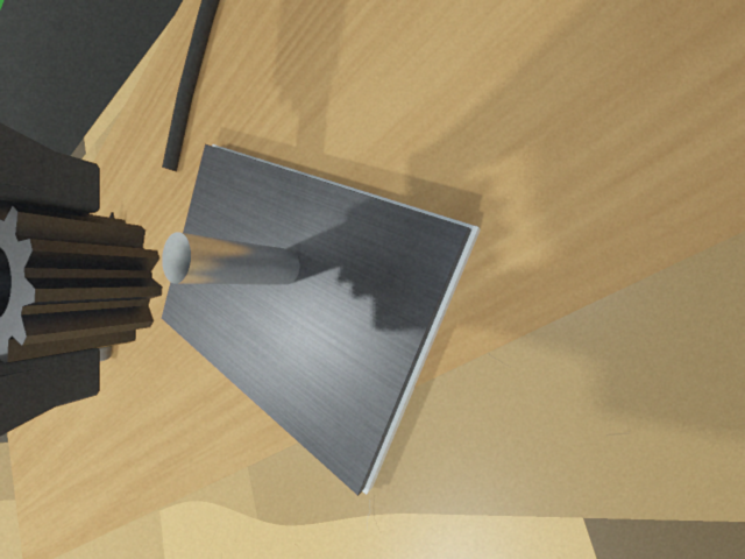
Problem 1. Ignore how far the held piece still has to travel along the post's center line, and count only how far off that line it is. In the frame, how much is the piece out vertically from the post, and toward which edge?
6 mm, toward the bottom edge

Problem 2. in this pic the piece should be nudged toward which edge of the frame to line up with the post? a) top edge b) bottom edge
a

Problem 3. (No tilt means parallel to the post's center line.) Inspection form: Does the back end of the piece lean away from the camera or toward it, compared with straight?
The back end leans 6.6° toward the camera.

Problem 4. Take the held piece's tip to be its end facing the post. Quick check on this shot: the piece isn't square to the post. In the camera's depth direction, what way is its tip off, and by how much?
Away from the camera, 6.6°

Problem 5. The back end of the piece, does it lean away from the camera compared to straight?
No

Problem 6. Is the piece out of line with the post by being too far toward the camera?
No

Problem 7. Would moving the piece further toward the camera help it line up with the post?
Yes

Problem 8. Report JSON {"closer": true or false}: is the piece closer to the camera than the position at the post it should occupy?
{"closer": false}
